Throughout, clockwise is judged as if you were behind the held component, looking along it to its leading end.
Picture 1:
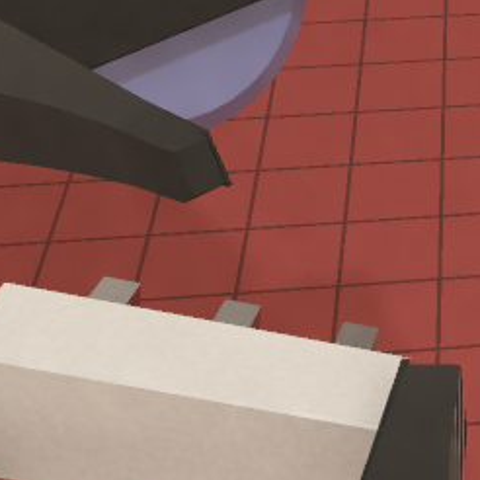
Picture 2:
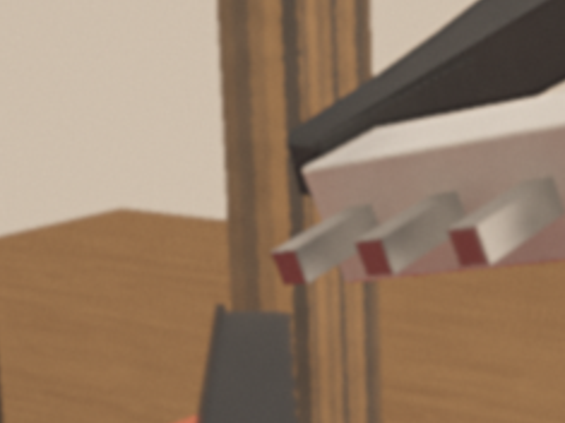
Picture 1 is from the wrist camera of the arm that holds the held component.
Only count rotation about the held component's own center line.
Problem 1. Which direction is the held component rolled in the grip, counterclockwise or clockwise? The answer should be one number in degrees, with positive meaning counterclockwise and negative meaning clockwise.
-13

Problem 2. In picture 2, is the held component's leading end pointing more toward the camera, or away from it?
toward
